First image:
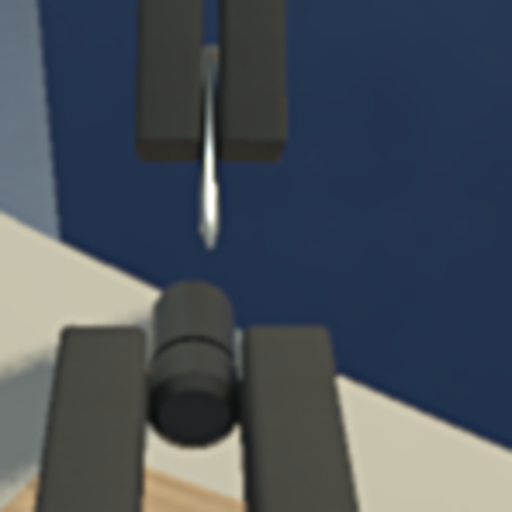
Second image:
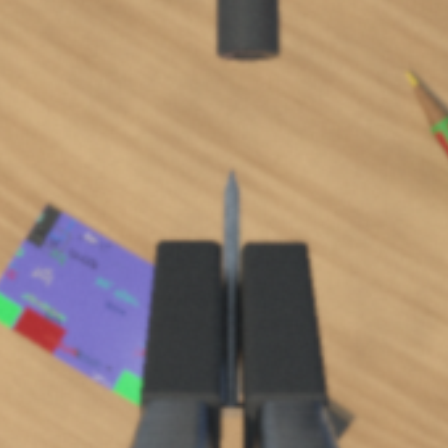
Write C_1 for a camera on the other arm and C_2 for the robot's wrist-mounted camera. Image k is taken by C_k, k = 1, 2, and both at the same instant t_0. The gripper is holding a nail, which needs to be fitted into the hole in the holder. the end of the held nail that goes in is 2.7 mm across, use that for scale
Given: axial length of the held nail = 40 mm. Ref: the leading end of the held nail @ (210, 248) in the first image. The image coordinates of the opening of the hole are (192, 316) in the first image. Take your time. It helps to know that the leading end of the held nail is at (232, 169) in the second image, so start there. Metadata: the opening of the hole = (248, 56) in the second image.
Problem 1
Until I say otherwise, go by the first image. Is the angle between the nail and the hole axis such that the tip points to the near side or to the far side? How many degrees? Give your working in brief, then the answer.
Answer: Tip at (210, 248)
30 mm back along its center line: (209, 99)
If it were straight, that would be at (205, 171)
The difference has a component of 77.5 px to the near side
At about 5.91 px/mm, that's 77.5 / 5.91 = 13.1 mm
Its tail end leans asin(13.1 / 30) = 26° that way, so its tip points to the far side
So: far side, 26°
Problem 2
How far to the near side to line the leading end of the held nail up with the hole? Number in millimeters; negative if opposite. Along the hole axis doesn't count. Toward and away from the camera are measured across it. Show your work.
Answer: The first image: tip at (210, 248), hole at (192, 316)
The second image: tip at (232, 169), hole at (248, 56)
Let g be the gap along the axis, d the offset away from the first image's camera, and s the offset to the right in the first image
s ≈ 2.7 mm
In the first image it looks 9.6 mm out along the axis: 0.47 g - 0.88 d + 0.02 s = 9.6
In the second image it looks 18.0 mm out along the axis: 0.98 g + 0.17 d - 0.02 s = 18.0
Solving: g = 18.6 mm, d = -0.9 mm
So: -0.9
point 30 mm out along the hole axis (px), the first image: (190, 223)
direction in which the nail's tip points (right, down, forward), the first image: [-0.02, 0.63, -0.78]
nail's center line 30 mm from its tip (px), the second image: (231, 349)
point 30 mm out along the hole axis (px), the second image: (248, 241)
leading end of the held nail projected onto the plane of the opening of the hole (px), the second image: (232, 55)
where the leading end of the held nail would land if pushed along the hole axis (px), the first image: (213, 308)
